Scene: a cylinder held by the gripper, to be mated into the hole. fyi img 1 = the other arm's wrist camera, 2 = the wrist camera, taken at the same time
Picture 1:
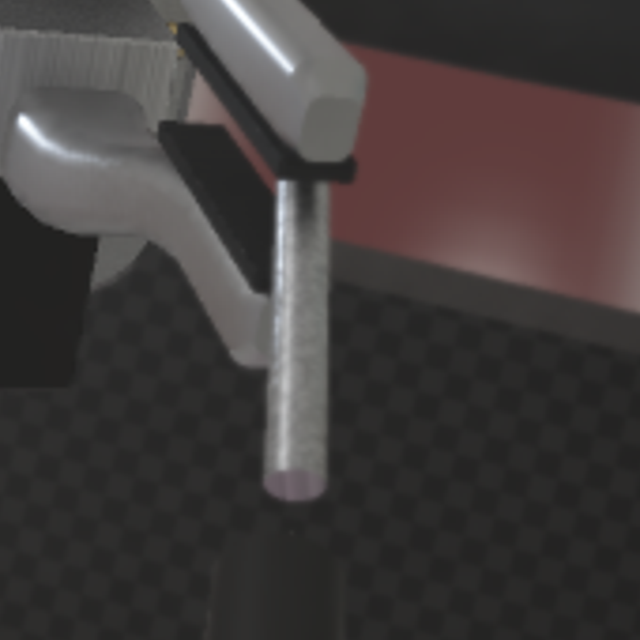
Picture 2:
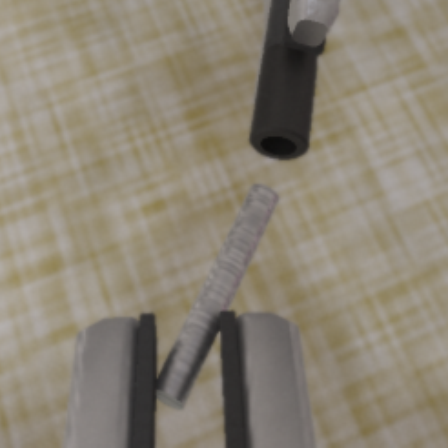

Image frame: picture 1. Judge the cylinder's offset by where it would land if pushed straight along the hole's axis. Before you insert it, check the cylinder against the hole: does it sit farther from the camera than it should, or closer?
Closer
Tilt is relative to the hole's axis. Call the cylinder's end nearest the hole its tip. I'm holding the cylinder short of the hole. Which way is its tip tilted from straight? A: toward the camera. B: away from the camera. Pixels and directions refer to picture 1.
B
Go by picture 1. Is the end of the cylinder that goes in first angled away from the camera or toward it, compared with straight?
away
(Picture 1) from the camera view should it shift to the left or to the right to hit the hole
to the left
